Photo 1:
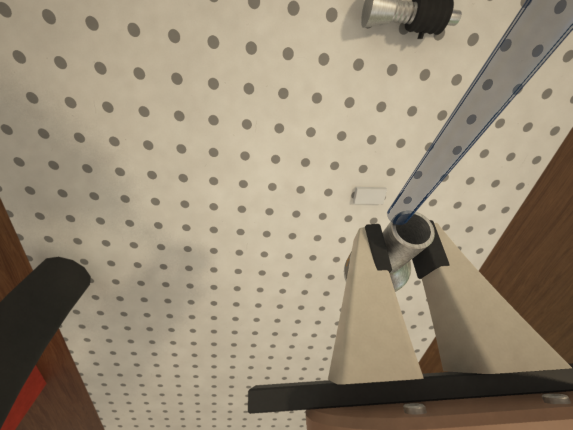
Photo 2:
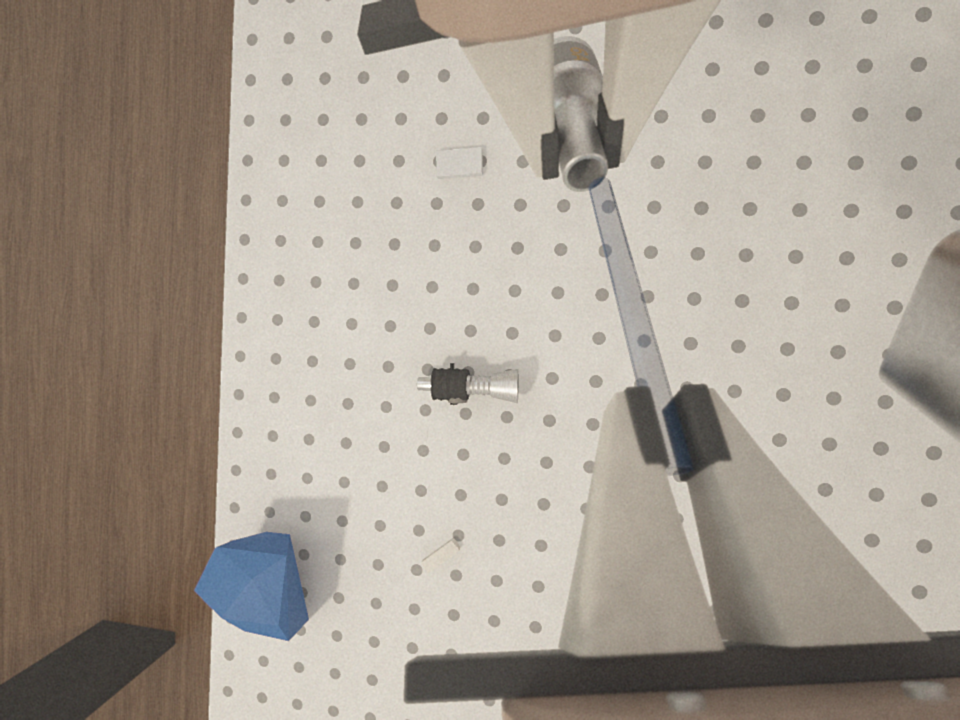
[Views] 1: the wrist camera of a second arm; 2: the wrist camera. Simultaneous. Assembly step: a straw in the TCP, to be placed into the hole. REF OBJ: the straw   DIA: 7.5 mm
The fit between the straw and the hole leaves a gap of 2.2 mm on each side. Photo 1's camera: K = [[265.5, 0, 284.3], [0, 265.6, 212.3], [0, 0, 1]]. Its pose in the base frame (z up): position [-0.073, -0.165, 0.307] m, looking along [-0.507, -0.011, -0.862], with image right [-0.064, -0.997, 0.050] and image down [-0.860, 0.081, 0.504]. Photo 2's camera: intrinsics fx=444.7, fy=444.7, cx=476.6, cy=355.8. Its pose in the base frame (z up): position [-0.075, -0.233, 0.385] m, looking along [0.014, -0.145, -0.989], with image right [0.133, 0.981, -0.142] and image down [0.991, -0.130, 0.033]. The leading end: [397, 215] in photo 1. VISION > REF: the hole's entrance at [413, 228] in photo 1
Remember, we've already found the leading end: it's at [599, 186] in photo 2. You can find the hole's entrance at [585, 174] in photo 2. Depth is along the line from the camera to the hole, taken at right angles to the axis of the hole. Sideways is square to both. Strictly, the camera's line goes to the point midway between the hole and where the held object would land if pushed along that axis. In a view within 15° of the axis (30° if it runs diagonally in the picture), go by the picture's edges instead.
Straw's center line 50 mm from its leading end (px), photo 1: [489, 93]
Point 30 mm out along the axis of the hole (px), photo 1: [460, 179]
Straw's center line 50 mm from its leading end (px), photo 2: [631, 305]
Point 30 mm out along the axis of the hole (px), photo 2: [601, 240]
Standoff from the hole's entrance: 1.6 mm
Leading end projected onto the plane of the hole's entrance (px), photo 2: [598, 183]
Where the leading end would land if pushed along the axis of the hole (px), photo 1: [396, 217]
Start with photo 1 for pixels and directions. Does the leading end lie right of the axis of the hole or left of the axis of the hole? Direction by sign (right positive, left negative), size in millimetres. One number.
-6.7
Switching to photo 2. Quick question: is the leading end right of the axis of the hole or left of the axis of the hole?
Right
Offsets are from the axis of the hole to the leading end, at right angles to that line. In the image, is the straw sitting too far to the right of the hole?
Yes
